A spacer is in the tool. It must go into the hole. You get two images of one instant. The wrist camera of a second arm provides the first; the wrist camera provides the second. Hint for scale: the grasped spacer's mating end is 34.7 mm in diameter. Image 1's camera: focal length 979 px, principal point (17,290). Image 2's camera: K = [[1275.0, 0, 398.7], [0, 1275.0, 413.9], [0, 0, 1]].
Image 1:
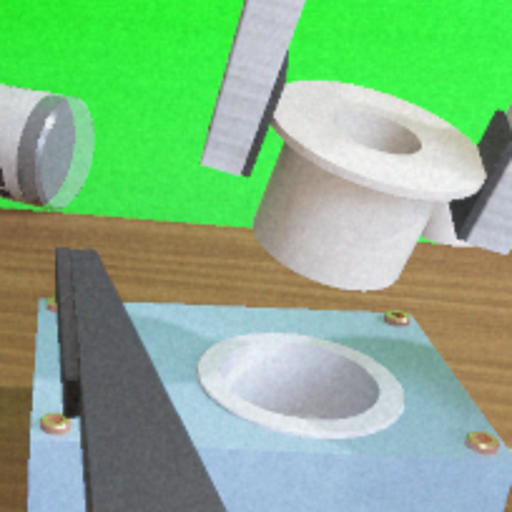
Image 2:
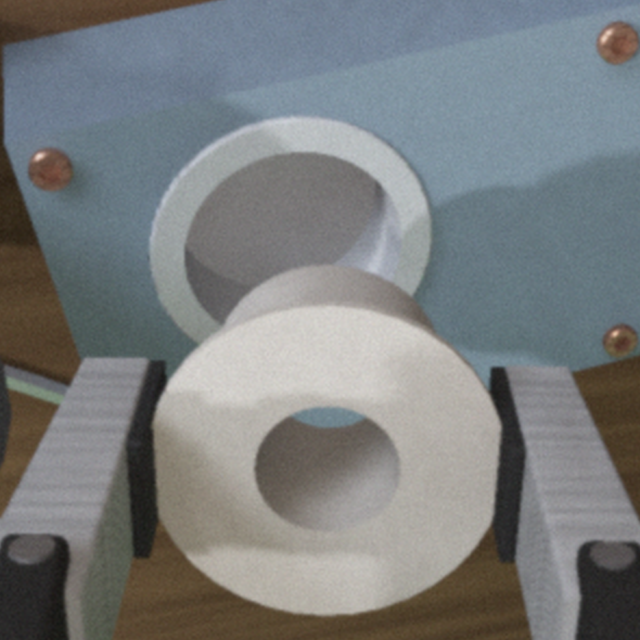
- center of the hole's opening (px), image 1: (298,378)
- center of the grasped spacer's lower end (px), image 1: (325,243)
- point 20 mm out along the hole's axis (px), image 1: (310,304)
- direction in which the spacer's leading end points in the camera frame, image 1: [-0.19, 0.79, 0.59]
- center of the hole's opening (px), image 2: (294,252)
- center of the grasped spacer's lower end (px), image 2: (329,372)
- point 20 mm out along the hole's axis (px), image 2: (317,315)
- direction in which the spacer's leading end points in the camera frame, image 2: [-0.04, -0.47, 0.88]
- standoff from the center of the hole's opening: 35.5 mm
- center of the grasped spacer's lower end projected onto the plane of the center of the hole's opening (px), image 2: (288,253)
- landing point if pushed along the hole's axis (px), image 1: (303,379)
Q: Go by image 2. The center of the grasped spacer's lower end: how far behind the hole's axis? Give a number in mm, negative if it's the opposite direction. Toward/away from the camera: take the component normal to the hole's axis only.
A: -0.3
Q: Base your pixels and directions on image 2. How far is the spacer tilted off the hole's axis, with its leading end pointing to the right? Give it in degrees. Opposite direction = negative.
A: 8.6
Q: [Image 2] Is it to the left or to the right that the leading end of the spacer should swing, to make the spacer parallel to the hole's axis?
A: left
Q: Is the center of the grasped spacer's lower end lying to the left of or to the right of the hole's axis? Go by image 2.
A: left
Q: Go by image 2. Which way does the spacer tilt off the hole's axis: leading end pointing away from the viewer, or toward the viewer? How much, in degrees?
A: 12.8° away
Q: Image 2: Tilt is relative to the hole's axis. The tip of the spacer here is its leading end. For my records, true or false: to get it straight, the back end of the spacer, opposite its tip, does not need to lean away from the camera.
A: False
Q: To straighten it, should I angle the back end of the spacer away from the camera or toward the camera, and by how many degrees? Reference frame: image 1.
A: Away from the camera, 8.4 degrees
